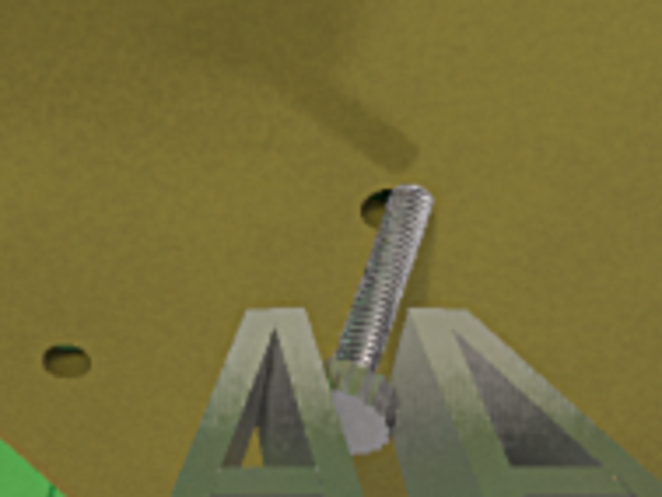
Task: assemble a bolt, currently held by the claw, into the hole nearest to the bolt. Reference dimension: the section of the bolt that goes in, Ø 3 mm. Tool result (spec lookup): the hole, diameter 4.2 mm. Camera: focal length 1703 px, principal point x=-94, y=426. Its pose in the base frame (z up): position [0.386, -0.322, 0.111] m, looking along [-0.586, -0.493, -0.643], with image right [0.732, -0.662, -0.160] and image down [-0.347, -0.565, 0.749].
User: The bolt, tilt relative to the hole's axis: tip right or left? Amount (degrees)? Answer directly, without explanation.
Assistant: Right, 16°
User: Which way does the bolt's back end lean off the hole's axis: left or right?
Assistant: Left
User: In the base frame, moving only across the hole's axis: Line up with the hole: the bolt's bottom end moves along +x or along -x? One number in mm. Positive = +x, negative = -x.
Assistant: -3.0
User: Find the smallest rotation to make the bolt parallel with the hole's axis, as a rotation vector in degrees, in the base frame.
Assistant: [2, 17, 0]
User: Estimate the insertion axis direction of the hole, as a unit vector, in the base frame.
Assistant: [0.00, 0.00, -1.00]
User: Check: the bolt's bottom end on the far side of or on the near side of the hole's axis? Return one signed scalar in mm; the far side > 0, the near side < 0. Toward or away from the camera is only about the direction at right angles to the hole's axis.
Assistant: -3.3
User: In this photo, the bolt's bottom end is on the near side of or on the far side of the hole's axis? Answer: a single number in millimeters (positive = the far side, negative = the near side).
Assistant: -3.3
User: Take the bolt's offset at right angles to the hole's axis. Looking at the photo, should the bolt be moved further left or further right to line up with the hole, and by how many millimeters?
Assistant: Further left, 1.6 mm
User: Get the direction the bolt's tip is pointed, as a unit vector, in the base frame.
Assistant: [0.29, -0.04, -0.96]
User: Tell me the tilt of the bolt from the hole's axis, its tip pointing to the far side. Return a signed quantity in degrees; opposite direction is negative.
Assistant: -6
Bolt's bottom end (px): x=412, y=197
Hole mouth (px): x=389, y=210
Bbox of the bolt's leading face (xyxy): [391, 182, 433, 211]
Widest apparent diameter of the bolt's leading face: 43 px
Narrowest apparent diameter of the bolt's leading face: 28 px
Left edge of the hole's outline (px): x=360, y=212
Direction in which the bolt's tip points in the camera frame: [0.39, -0.79, 0.47]
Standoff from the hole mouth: 2.4 mm
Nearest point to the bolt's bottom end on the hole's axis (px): x=390, y=232
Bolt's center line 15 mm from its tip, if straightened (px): x=419, y=348
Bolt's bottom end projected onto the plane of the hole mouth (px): x=411, y=174
